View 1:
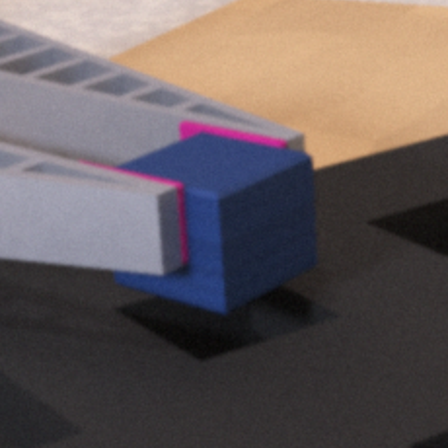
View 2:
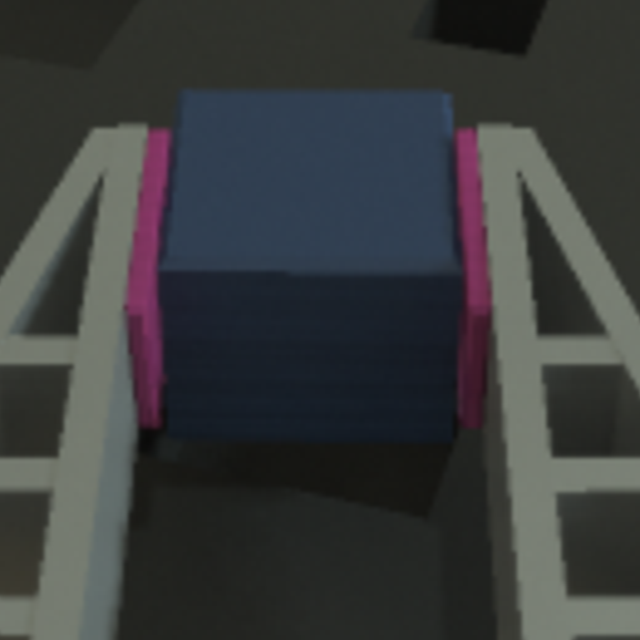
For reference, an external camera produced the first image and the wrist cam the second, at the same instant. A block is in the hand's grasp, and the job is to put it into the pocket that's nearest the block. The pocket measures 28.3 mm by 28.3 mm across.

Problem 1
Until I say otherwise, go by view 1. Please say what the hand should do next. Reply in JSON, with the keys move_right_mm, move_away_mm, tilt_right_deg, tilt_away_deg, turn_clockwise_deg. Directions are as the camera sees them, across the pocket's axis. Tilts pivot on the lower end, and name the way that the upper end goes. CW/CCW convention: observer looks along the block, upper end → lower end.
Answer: {"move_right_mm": 1.2, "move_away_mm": -2.0, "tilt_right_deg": 0, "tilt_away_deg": 1, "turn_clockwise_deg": 17}
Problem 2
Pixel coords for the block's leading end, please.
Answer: (217, 277)
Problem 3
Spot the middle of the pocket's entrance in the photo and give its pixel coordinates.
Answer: (226, 312)
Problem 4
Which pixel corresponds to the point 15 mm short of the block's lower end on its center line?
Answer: (211, 194)
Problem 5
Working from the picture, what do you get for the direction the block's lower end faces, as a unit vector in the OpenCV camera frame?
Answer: [0.04, 0.92, 0.39]
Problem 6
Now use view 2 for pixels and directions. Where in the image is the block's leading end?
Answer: (312, 351)
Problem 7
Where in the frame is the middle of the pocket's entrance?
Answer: (320, 378)
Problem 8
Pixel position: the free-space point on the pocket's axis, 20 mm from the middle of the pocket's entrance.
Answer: (318, 213)
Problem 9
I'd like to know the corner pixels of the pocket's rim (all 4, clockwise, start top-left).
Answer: (228, 256), (501, 310), (427, 519), (126, 450)
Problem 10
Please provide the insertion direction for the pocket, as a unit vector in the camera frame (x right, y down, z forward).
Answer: [0.00, 0.76, 0.65]
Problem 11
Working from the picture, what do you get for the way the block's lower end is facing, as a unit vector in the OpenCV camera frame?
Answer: [-0.01, 0.76, 0.65]
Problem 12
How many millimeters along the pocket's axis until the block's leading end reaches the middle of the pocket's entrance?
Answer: 6 mm
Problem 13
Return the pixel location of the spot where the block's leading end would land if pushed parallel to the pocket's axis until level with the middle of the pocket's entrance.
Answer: (312, 395)
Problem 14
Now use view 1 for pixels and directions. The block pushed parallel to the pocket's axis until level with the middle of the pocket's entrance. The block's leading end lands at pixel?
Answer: (218, 308)
